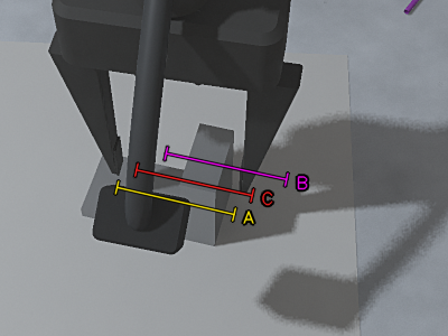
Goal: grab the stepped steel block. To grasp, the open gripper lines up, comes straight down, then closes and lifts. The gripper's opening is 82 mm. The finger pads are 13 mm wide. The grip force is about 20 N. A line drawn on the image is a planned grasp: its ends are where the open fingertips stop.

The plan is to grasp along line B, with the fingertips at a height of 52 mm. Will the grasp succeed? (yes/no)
yes
